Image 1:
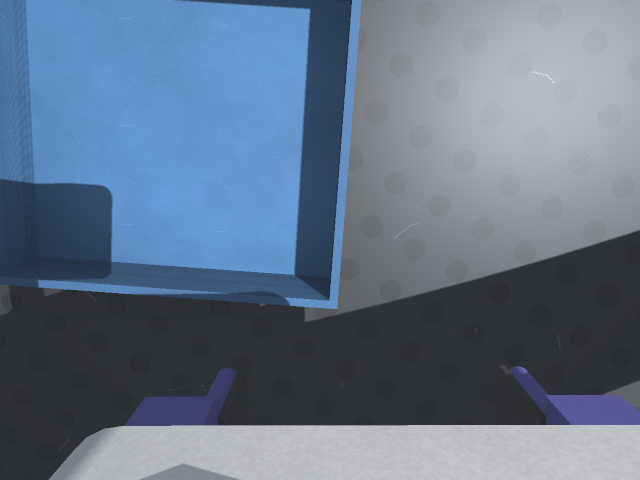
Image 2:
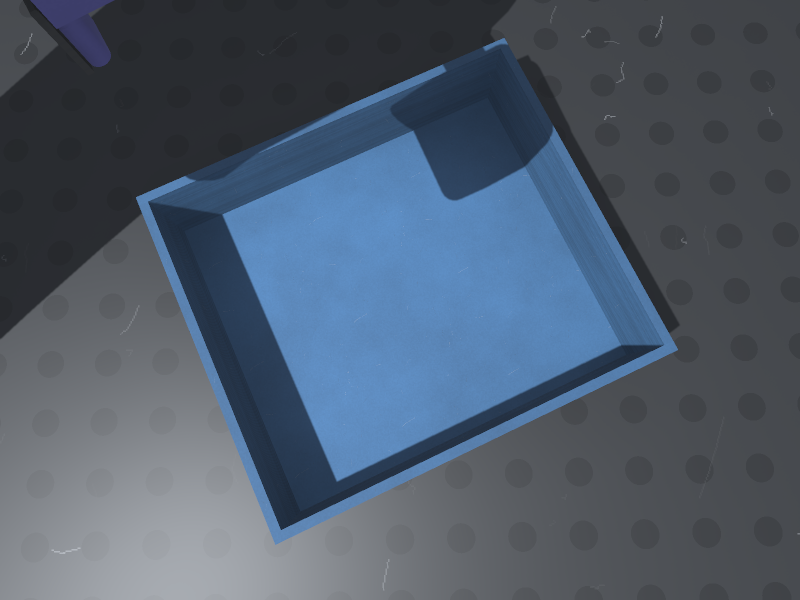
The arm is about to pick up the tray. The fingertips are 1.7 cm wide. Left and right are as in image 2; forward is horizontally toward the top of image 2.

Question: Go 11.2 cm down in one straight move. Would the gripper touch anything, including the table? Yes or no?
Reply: Yes
